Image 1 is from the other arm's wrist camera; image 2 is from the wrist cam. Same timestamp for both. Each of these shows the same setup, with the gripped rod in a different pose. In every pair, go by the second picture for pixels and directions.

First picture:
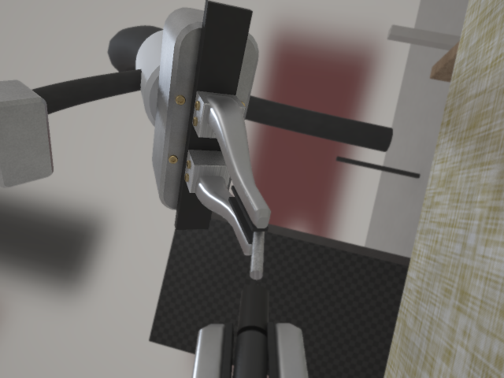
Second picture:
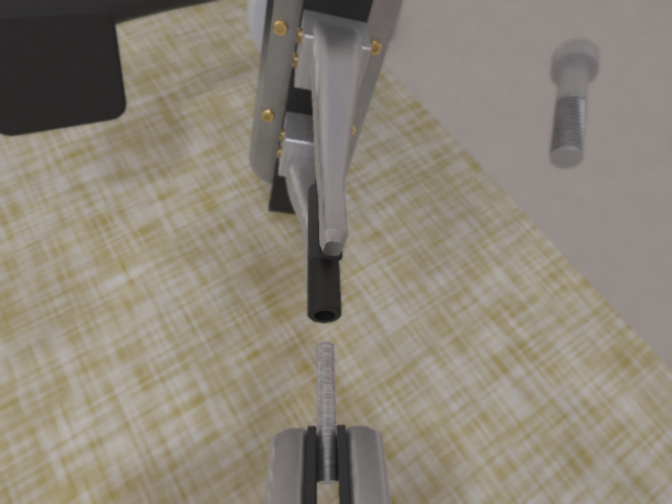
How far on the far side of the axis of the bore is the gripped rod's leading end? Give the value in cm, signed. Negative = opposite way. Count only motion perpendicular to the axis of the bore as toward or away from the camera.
0.00
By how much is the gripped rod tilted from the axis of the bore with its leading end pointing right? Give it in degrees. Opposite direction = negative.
0
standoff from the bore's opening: 0.76 cm

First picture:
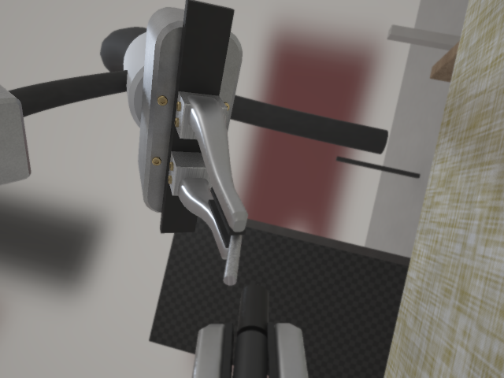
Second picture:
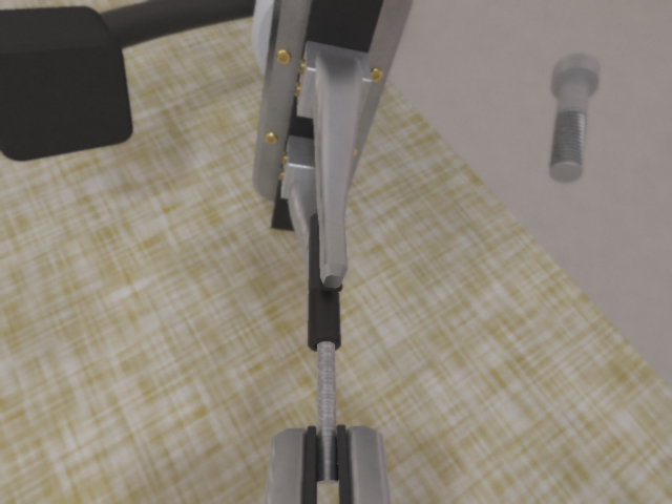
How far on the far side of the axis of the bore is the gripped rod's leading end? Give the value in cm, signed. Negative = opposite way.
-0.79
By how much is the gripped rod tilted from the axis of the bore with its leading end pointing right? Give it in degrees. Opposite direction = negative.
0
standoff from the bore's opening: 0.35 cm

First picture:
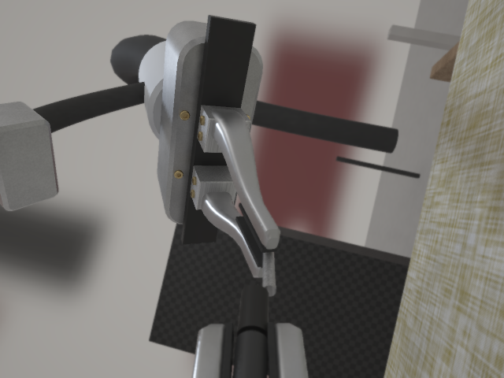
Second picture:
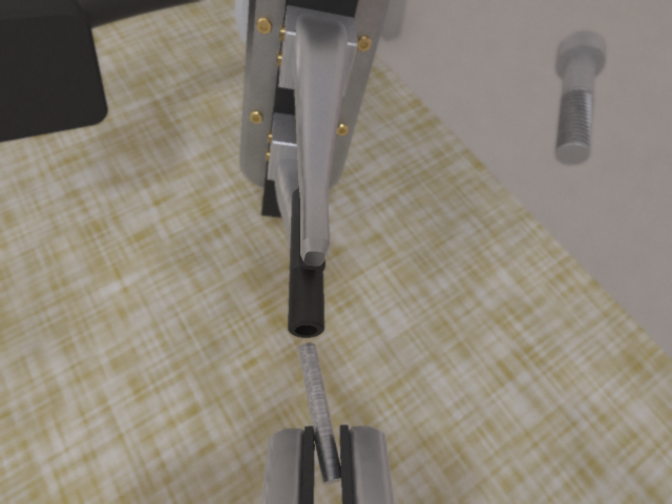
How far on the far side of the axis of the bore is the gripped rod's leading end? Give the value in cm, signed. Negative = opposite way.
0.43
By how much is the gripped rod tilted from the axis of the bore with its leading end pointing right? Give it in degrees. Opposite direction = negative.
-10
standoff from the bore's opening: 0.19 cm
